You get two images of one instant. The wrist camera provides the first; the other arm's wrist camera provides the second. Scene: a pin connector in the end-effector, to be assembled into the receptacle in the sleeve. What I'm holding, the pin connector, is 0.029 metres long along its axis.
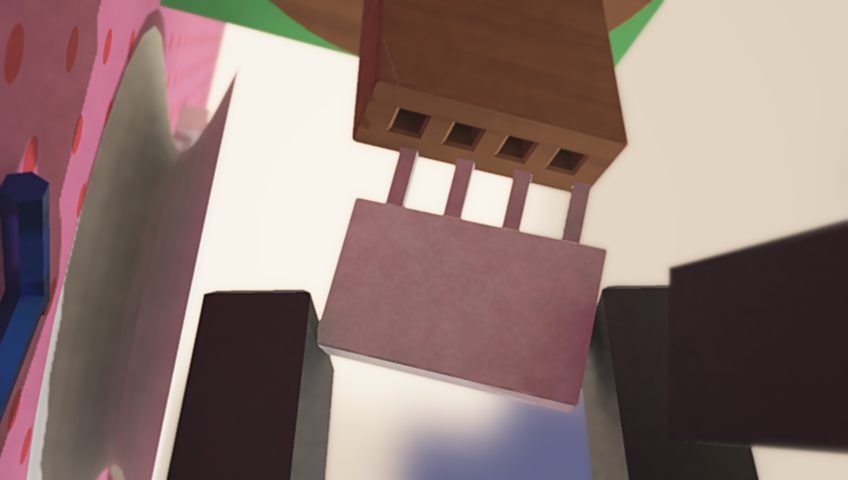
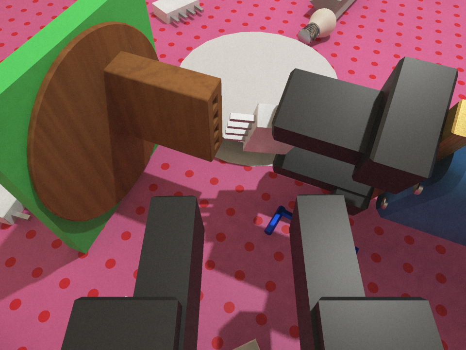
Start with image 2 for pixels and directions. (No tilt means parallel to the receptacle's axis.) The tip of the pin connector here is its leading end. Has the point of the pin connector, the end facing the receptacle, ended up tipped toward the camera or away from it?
Toward the camera
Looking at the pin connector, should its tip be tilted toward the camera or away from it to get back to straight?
away
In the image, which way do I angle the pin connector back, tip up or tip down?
Tip up
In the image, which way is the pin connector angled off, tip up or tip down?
Tip down
